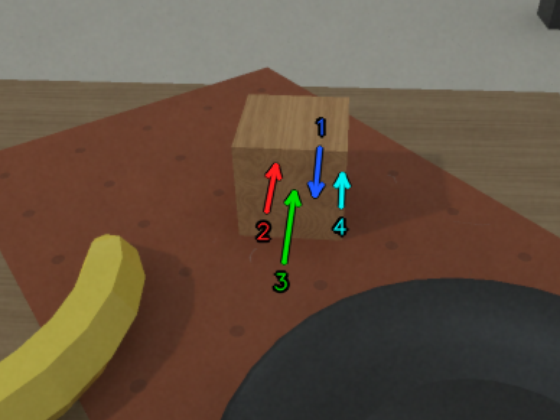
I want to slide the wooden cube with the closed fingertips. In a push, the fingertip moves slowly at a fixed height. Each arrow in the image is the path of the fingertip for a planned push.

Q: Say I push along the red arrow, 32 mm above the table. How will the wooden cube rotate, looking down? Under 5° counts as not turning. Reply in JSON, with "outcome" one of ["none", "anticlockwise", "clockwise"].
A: {"outcome": "clockwise"}
